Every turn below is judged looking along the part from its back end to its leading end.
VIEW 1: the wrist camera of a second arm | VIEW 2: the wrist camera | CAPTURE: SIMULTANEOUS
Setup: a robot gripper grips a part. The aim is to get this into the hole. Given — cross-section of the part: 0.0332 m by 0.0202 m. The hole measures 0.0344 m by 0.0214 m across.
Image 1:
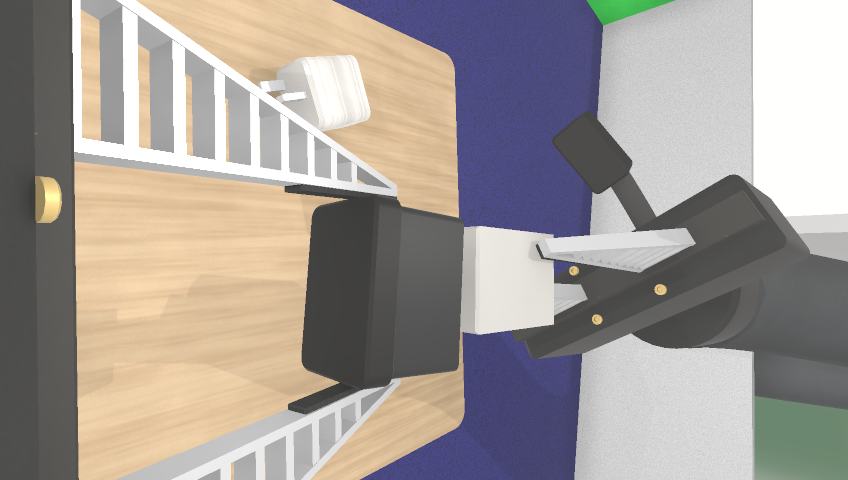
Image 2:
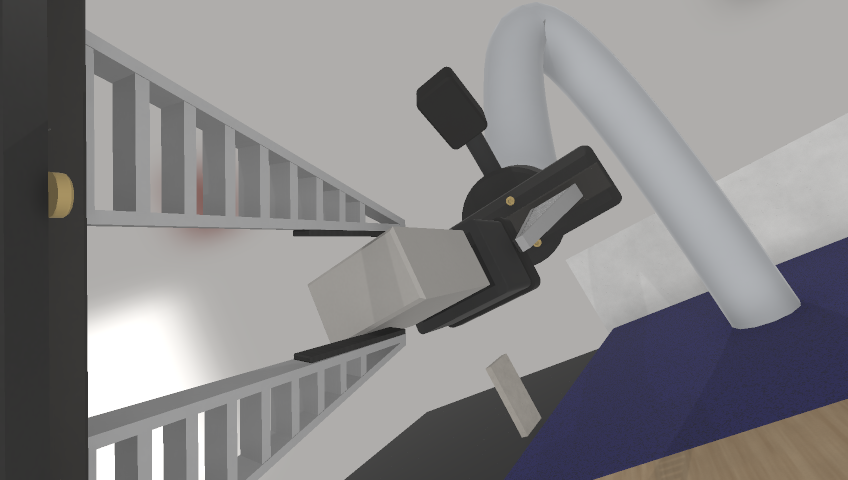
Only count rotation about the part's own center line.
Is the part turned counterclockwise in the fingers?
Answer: Yes
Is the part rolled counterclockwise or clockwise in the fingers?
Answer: Counterclockwise
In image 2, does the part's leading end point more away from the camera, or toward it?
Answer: Away
